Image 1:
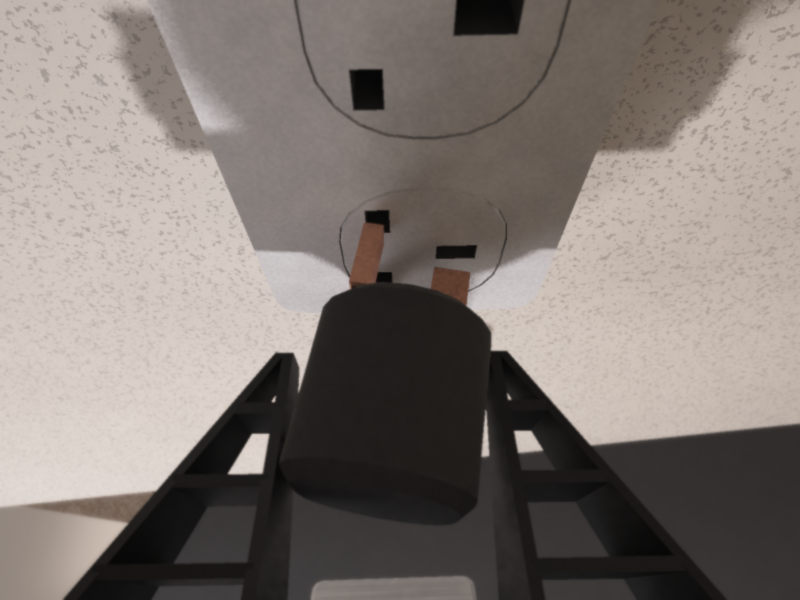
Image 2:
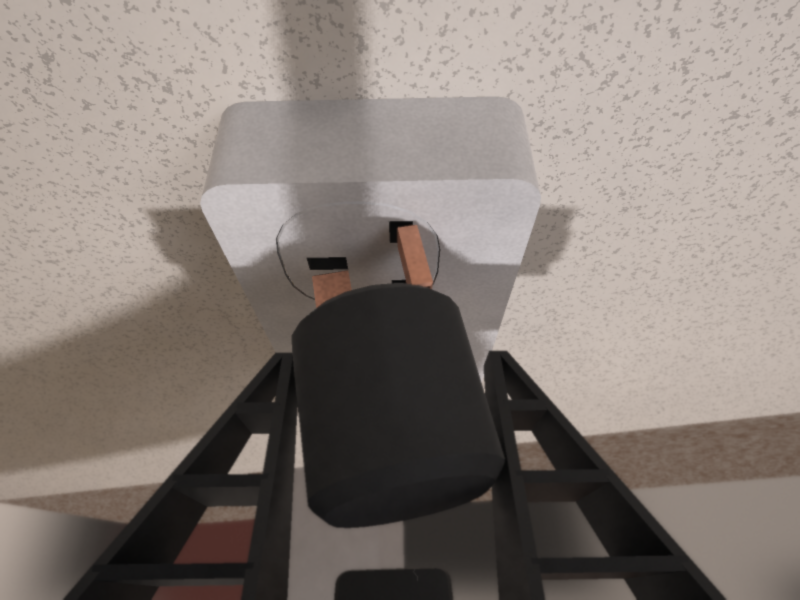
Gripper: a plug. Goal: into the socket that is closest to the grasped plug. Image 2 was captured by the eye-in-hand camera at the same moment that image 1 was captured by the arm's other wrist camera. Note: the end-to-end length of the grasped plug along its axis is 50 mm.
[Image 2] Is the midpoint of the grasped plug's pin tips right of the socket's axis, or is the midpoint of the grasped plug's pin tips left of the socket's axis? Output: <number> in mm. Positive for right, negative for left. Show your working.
Tip at x=364, y=271, socket at x=360, y=263
Gap along the axis ≈ 3.3 mm
Pushed straight in, it lands at x=364, y=259
Its miss has a component of 4.0 px right
Scale that way ≈ 4.38 px/mm
Offset = 4.0 / 4.38 = 0.9 mm
So: 0.9
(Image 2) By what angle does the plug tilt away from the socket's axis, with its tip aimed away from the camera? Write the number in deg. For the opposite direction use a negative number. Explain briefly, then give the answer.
If it were straight, the plug would be seen about 56° from end-on
It's seen about 55° from end-on
Its rear end leans 56 - 55 = 1° toward the camera, so its tip points away from the camera
So: 1
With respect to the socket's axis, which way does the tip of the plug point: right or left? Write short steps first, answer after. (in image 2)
Tip at x=364, y=271
50 mm back along its center line: x=410, y=502
If it were straight, that would be at x=358, y=509
The difference has a component of 51.7 px right
At about 5.73 px/mm, that's 51.7 / 5.73 = 9.0 mm
Its rear end leans asin(9.0 / 50) = 10° that way, so its tip points left
So: Left
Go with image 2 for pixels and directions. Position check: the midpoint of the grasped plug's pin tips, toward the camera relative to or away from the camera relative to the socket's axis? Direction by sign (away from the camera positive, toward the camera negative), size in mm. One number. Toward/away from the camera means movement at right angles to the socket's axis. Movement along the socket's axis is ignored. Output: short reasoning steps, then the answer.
Image 2: tip at x=364, y=271, socket at x=360, y=263
Image 1: tip at x=418, y=268, socket at x=422, y=252
Let g be the gap along the axis, d the offset away from image 2's camera, and s the offset to the right in image 2
s ≈ 0.9 mm
In image 2 it looks 1.9 mm out along the axis: 0.82 g + 0.57 d = 1.9
In image 1 it looks 3.3 mm out along the axis: 0.81 g - 0.58 d - 0.08 s = 3.3
Solving: g = 3.2 mm, d = -1.3 mm
So: -1.3
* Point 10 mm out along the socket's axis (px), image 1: x=424, y=290
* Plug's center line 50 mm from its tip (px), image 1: x=375, y=503
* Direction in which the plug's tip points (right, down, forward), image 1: [0.17, -0.85, 0.50]
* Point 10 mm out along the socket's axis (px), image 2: x=359, y=300
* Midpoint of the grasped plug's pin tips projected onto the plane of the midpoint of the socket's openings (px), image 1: x=417, y=256
